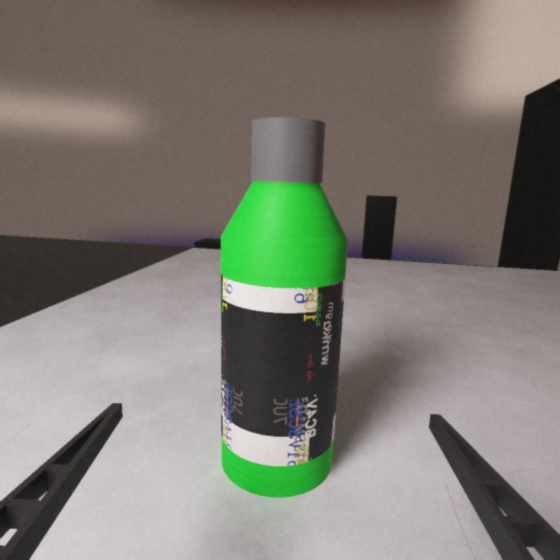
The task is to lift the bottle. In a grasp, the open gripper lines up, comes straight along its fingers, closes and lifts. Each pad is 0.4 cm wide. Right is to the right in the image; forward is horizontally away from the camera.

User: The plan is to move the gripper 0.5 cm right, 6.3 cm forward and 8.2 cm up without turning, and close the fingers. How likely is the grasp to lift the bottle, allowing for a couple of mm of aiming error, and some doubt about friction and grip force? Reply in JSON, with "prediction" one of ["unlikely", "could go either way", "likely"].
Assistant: {"prediction": "could go either way"}
